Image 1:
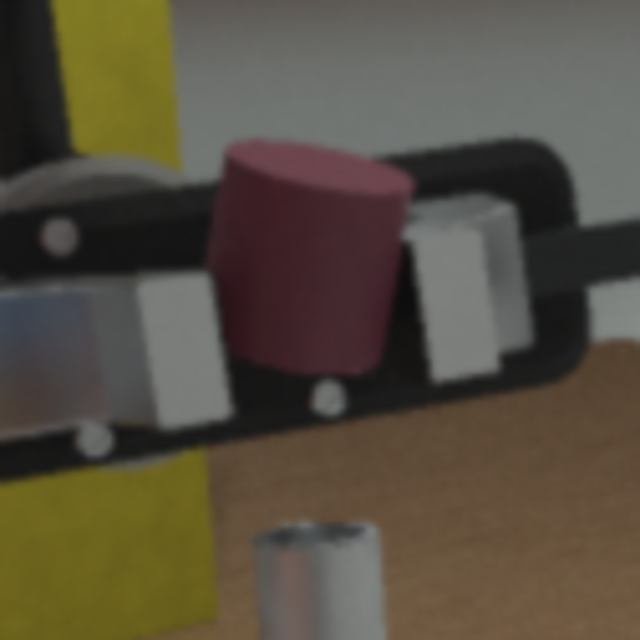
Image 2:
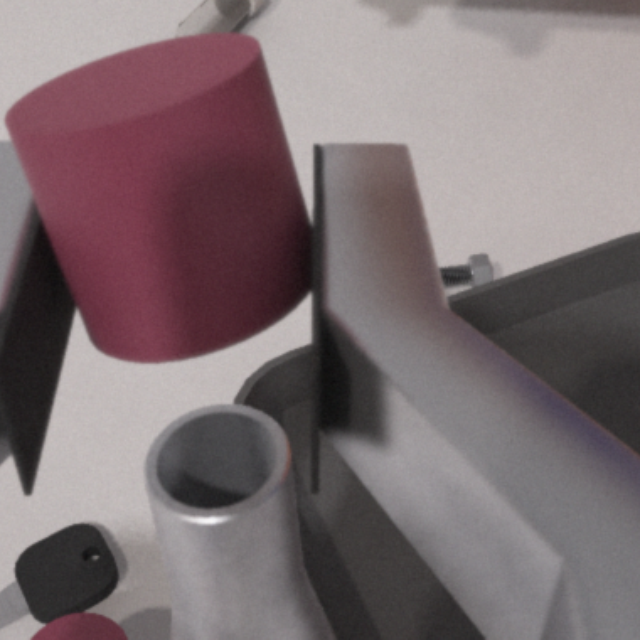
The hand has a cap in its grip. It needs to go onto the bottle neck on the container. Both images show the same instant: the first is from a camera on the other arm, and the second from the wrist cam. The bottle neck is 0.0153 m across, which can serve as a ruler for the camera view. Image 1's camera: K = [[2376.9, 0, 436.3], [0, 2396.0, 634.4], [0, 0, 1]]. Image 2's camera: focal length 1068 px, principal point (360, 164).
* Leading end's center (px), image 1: (288, 343)
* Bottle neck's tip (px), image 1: (315, 533)
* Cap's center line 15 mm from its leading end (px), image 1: (310, 218)
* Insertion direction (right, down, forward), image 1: [0.06, 0.97, 0.24]
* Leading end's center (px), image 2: (206, 294)
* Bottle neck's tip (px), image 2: (216, 458)
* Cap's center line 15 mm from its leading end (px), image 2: (156, 145)
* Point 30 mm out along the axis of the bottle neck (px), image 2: (177, 233)
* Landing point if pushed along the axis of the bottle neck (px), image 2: (232, 457)
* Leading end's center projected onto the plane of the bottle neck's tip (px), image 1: (302, 535)

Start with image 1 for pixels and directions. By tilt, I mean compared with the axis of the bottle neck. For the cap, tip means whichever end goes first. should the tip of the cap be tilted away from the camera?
no

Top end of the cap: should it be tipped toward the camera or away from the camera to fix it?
away

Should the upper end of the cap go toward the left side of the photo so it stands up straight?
Yes

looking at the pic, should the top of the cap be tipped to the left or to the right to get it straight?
left

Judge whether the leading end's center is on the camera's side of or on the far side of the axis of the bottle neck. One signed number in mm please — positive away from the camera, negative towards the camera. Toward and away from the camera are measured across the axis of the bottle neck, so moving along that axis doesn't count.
-0.4
